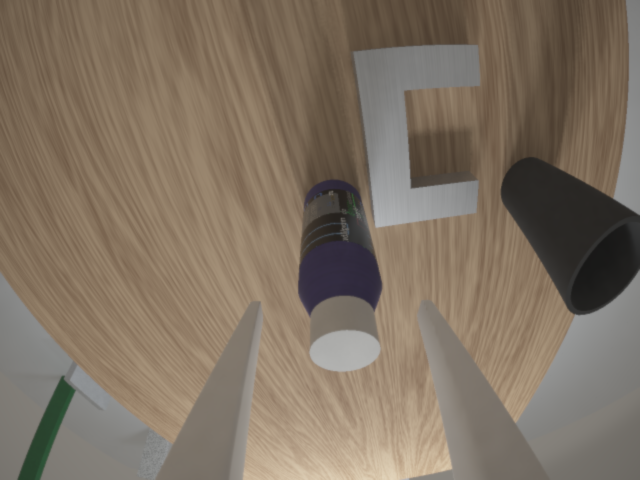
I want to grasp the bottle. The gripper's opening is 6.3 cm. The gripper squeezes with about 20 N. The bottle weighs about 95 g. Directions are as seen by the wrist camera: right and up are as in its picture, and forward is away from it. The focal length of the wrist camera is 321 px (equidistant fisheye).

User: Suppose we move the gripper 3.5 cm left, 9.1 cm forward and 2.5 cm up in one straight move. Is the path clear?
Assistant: No.

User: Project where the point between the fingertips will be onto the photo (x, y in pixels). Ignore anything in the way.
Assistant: (280, 244)

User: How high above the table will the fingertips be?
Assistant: 2.0 cm

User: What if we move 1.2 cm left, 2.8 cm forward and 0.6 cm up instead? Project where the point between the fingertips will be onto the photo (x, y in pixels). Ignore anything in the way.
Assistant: (313, 284)

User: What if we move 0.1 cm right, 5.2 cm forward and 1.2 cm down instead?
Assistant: (337, 311)

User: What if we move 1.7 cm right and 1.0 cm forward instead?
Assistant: (380, 304)

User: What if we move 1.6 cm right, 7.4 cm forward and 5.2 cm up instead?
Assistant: (359, 201)
